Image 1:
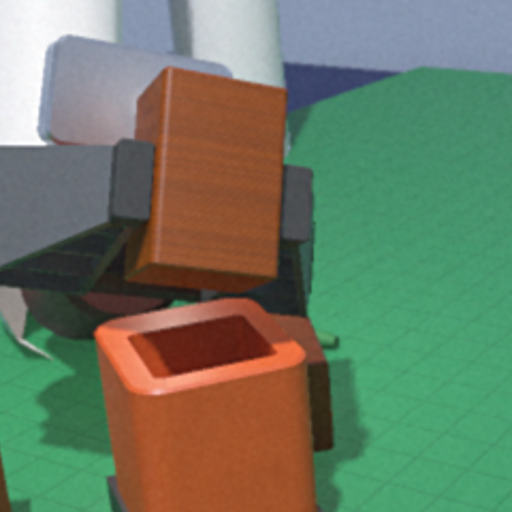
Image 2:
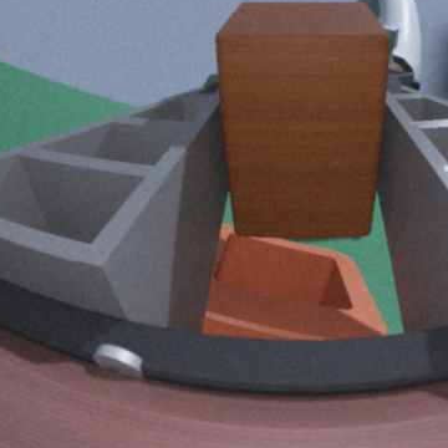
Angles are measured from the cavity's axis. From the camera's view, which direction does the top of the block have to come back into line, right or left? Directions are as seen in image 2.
Right

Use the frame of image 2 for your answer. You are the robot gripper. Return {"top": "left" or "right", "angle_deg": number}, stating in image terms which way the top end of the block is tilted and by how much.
{"top": "left", "angle_deg": 12}

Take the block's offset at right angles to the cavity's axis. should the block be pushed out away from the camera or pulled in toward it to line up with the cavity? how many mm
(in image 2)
pulled in toward the camera, 4.8 mm

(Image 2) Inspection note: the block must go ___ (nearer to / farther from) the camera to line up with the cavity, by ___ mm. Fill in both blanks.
Nearer to, 4.8 mm

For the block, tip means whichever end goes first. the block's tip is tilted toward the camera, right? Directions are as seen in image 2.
no

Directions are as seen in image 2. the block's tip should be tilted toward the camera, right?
yes

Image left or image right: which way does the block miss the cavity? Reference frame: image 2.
Image left

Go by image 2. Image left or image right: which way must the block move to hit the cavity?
Image right

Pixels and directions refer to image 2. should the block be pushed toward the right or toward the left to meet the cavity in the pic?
toward the right
